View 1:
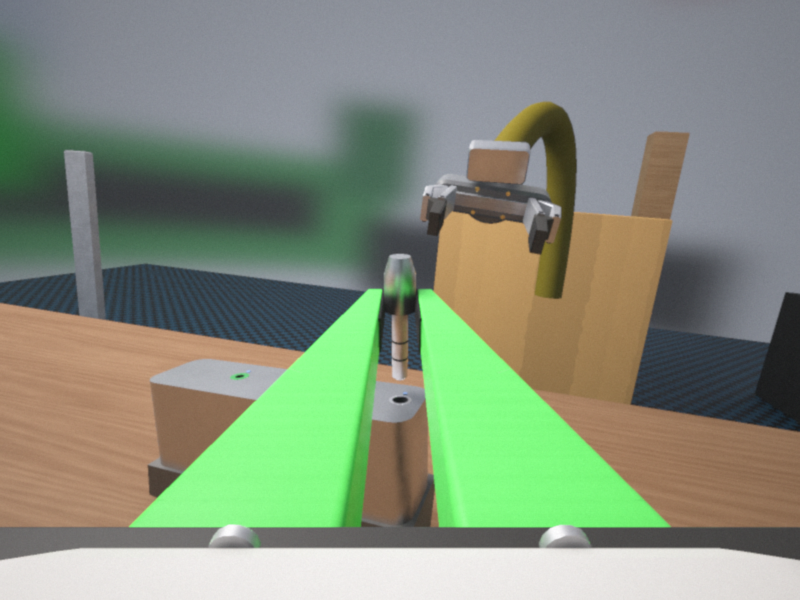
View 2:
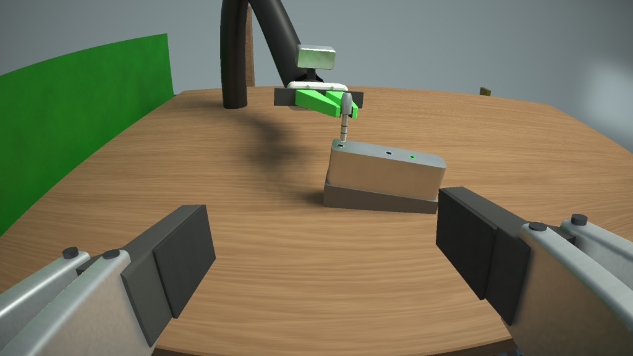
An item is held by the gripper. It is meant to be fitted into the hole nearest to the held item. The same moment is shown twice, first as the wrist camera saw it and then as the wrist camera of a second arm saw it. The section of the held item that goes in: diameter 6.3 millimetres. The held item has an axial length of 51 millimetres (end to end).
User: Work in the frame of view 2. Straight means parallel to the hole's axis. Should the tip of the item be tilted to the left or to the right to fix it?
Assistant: The tip should be tilted to the left.
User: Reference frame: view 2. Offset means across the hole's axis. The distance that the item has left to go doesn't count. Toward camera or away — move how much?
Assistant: 5.2 mm away from the camera.
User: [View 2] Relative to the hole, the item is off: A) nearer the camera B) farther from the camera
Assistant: A
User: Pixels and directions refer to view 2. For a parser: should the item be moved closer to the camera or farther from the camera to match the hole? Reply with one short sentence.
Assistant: It should be moved farther from the camera.
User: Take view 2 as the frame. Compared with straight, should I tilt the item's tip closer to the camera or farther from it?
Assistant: Farther from the camera.
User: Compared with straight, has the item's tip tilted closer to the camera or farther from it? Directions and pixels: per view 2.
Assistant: Closer to the camera.
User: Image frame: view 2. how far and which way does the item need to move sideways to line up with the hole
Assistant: 2.0 mm left
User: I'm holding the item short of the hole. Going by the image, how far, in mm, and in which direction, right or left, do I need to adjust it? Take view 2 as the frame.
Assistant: 2.0 mm, left
